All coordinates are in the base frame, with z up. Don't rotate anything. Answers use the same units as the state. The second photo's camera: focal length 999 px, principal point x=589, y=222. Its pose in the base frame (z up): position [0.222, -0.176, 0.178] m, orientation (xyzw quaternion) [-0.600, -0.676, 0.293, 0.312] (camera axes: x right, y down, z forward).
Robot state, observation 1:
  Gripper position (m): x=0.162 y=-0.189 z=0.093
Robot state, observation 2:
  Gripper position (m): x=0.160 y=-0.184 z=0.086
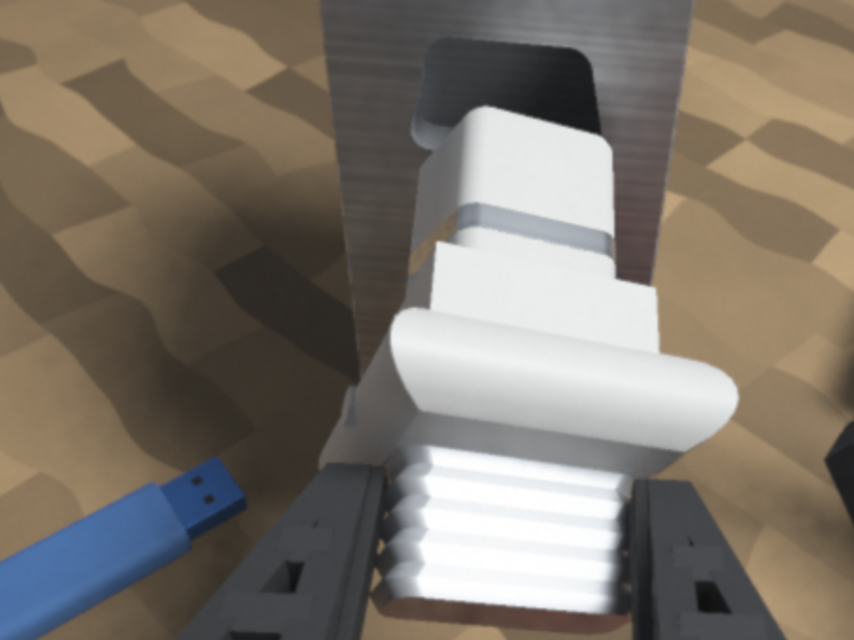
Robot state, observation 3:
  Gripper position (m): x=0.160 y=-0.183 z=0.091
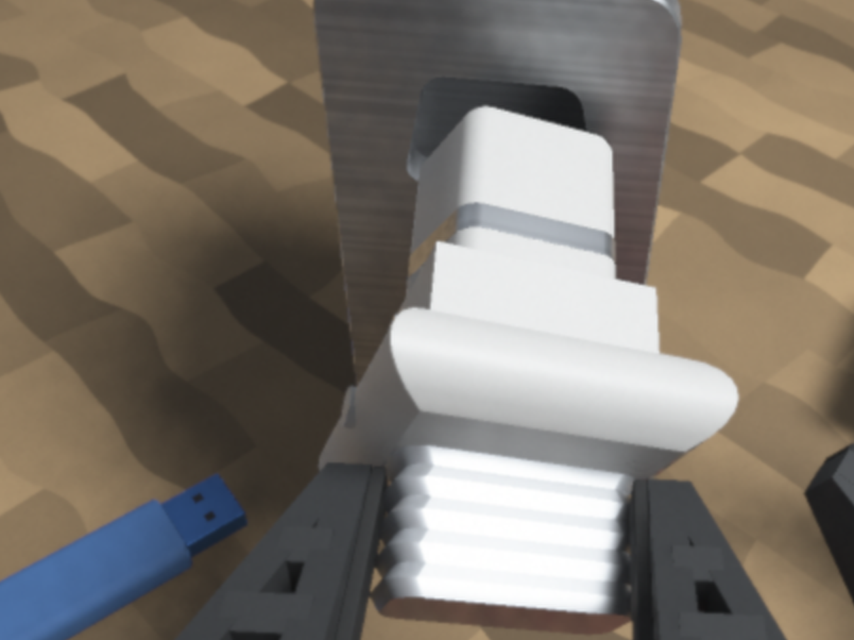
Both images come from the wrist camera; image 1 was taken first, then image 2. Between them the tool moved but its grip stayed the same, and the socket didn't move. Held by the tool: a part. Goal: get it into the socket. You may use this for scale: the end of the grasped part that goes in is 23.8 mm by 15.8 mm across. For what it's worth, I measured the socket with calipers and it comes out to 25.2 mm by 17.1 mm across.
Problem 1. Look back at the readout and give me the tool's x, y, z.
x=0.160 y=-0.183 z=0.091
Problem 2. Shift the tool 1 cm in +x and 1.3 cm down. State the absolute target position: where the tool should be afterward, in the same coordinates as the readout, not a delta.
x=0.170 y=-0.183 z=0.078
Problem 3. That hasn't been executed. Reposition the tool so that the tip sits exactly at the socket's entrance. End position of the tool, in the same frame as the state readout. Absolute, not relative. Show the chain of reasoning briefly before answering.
Now at x=0.160 y=-0.183 z=0.091
Move by x=-0.003 y=-0.004 z=0.000
x: 0.160 - 0.003 = 0.157
y: -0.183 - 0.004 = -0.187
z: 0.091 + 0.000 = 0.091
Answer: x=0.157 y=-0.187 z=0.091
